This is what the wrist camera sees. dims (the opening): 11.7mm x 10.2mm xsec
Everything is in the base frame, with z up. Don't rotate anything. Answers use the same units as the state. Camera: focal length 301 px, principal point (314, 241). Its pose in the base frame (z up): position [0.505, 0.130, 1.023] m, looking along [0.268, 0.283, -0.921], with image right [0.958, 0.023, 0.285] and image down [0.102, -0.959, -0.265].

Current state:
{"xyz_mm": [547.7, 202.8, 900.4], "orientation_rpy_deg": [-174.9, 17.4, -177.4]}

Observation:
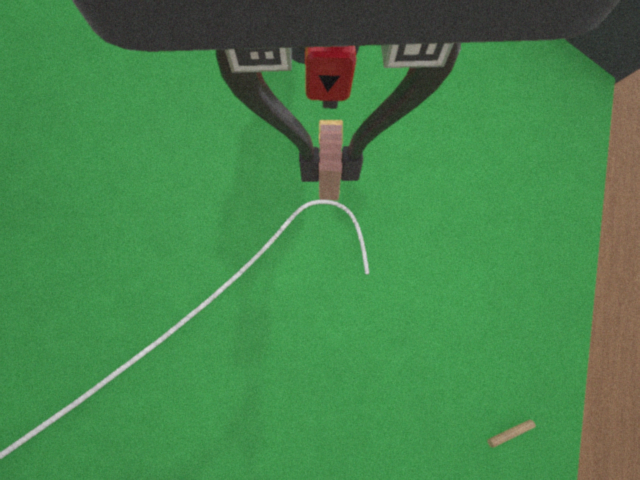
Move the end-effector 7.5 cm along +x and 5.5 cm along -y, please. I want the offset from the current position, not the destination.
[75.0, -55.0, 0.0]
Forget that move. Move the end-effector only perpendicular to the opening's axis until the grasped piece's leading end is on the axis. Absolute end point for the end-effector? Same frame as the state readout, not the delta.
[544.0, 204.4, 910.2]
